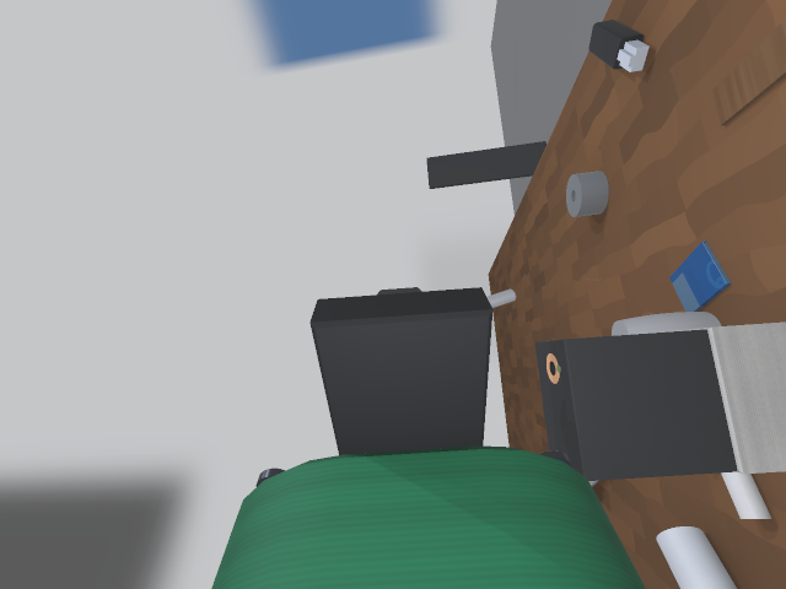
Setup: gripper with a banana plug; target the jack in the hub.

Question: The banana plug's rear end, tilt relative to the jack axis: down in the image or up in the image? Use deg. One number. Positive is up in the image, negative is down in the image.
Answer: -14
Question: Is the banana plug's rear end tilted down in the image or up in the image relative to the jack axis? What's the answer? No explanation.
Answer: down
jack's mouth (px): [552, 368]
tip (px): [514, 294]
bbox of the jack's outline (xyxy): [549, 361, 555, 375]
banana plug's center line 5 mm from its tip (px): [499, 299]
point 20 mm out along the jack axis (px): [489, 372]
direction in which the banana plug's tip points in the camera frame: [0.95, -0.31, 0.08]
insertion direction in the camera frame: [1.00, -0.07, -0.02]
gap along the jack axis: 1.05 cm
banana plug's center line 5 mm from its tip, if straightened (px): [498, 295]
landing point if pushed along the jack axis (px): [546, 291]
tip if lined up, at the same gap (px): [519, 370]
